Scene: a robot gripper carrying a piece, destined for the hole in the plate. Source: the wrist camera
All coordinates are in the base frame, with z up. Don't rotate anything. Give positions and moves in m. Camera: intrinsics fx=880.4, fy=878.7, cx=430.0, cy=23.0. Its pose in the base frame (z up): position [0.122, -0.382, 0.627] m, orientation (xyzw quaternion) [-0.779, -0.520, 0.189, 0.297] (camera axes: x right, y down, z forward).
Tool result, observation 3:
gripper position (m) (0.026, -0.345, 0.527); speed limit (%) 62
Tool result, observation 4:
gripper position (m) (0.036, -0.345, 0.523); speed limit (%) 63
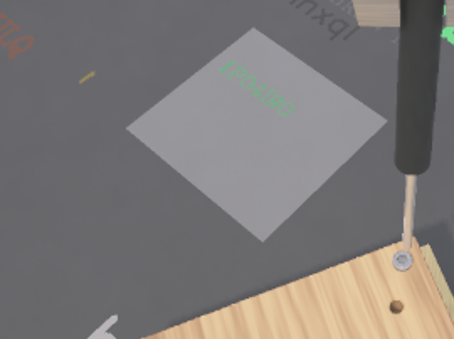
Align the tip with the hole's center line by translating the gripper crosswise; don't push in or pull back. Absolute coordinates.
(0.038, -0.348, 0.523)

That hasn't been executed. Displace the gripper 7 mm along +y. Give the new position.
(0.036, -0.338, 0.523)

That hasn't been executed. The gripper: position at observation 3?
(0.026, -0.345, 0.527)
